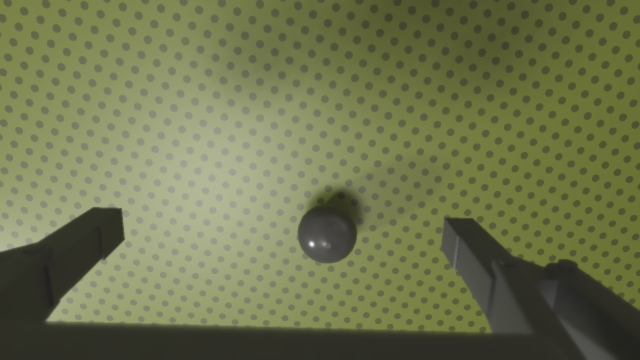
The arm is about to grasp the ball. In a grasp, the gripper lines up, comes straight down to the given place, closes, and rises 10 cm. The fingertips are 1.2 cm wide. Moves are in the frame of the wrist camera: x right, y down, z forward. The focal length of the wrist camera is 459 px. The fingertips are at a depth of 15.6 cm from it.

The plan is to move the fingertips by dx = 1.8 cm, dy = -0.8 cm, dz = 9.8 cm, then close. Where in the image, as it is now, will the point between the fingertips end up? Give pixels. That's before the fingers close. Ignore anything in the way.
[329, 196]

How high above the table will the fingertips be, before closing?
2.3 cm

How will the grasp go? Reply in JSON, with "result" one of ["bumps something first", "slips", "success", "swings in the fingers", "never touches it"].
{"result": "never touches it"}

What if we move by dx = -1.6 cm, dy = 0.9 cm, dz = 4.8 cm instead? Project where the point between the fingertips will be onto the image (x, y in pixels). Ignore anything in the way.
[256, 237]

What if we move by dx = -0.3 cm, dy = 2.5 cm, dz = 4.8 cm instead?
[285, 272]
